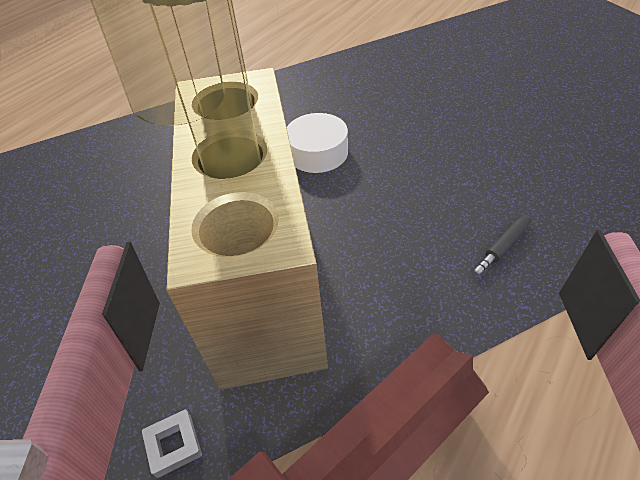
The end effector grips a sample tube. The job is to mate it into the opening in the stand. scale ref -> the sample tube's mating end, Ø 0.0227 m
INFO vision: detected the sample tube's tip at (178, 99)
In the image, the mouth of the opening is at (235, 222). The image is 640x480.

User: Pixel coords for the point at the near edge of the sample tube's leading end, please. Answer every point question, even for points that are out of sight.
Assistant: (185, 124)
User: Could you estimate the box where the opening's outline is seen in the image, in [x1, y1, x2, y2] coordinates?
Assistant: [197, 196, 272, 251]
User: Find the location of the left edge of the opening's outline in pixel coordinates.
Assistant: (197, 233)
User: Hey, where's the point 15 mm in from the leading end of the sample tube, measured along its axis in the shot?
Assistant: (162, 41)
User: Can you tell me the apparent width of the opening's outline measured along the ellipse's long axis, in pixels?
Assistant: 77
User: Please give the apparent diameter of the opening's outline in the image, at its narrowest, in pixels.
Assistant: 54
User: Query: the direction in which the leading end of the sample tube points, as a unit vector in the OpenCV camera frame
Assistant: [0.00, 0.63, 0.78]
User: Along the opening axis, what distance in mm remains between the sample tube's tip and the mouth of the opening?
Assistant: 51.2 mm
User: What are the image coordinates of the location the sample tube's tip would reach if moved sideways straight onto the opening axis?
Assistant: (195, 85)
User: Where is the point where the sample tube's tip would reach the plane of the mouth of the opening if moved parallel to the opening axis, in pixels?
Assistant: (223, 236)
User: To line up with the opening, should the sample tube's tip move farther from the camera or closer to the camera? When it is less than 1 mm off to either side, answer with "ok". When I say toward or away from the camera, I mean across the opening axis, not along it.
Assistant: Farther
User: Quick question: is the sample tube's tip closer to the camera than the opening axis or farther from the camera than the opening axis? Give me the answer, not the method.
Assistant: Closer
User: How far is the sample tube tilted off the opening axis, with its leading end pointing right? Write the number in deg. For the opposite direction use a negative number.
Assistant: -2
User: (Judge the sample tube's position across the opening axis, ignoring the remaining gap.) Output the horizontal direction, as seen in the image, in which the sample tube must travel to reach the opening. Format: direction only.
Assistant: right
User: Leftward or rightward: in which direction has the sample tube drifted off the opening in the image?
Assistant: Leftward
